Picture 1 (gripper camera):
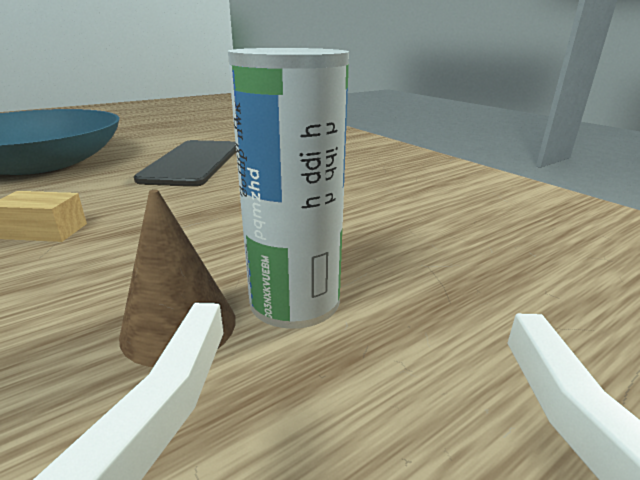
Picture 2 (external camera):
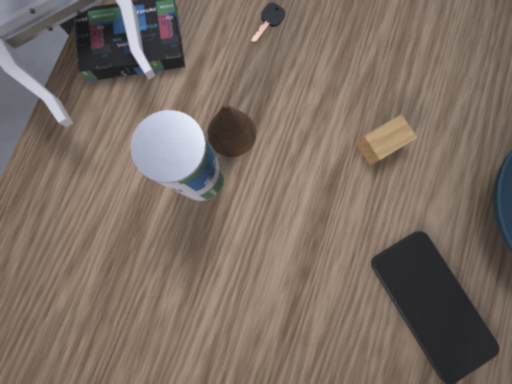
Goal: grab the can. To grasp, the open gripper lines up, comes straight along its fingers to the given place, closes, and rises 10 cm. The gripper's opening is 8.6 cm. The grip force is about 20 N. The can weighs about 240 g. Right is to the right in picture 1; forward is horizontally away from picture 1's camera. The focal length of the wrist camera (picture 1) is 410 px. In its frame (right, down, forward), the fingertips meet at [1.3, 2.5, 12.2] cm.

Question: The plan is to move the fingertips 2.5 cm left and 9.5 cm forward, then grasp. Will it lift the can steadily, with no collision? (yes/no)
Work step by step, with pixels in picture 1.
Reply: Open fingertips: [212, 201] and [382, 205]
Their height above the table: 6.5 cm
Way in: clear.
The fingers overlap it by 1.9 cm from their tips.
Width at the pads: 5.0 cm
Once gripped, the pads press on it about 20° from head-on.
Weight: about 240 g
Center of mass: [292, 193]
The pads can hold that.
Answer: yes

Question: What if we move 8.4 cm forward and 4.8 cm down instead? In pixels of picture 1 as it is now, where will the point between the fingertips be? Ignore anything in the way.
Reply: [344, 293]

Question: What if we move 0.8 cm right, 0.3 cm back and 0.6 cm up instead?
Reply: [394, 314]

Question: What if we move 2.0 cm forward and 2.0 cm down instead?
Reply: [356, 332]

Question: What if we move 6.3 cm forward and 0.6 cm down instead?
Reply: [348, 242]

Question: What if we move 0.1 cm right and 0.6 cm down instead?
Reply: [367, 340]

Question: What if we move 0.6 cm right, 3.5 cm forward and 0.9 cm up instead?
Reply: [372, 242]

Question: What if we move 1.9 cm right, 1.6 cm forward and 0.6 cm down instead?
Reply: [415, 307]
